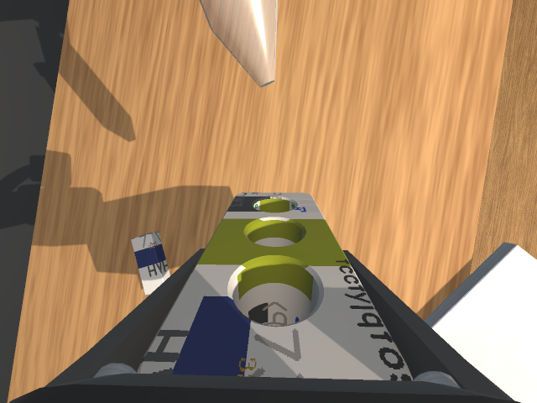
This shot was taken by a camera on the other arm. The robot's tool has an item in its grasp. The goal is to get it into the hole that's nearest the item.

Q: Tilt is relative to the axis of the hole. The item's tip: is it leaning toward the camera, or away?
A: away
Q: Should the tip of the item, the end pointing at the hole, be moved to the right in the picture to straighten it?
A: No
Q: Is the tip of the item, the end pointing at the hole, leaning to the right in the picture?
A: Yes
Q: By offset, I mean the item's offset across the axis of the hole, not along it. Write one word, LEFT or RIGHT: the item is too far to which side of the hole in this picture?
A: LEFT
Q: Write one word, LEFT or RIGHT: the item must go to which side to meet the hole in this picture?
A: RIGHT
